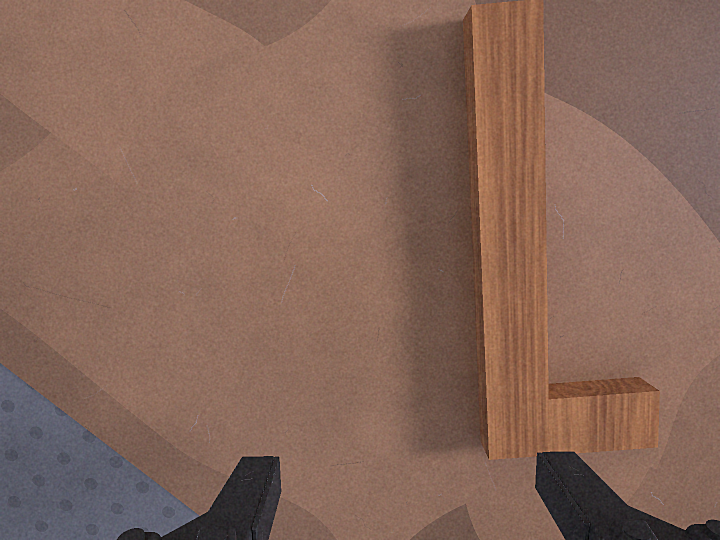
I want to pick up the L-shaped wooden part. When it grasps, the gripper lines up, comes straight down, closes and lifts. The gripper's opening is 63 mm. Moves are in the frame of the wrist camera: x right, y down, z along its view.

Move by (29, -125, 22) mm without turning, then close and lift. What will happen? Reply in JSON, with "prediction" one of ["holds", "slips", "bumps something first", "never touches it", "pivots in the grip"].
{"prediction": "holds"}

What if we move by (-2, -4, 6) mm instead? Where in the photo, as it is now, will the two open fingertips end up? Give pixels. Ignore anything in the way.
(278, 446) and (520, 442)

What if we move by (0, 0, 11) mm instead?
(287, 455) and (520, 452)

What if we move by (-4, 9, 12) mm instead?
(273, 487) and (503, 484)

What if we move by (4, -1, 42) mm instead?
(313, 413) and (498, 410)

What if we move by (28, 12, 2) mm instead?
(394, 516) and (645, 513)
